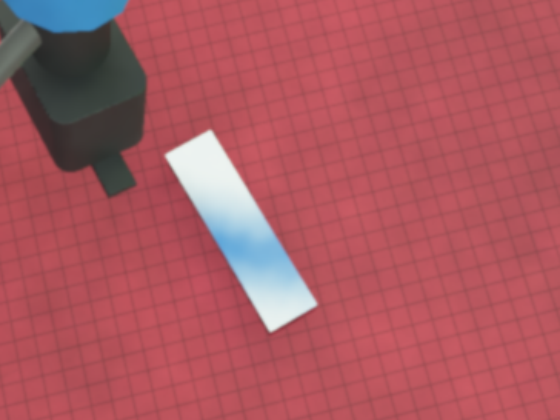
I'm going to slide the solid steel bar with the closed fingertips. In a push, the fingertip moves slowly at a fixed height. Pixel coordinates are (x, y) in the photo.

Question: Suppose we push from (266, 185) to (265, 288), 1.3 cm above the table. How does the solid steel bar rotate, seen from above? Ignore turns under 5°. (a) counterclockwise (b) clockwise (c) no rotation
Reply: b

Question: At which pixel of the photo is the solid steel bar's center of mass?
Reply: (239, 232)

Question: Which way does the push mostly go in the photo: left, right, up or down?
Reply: down
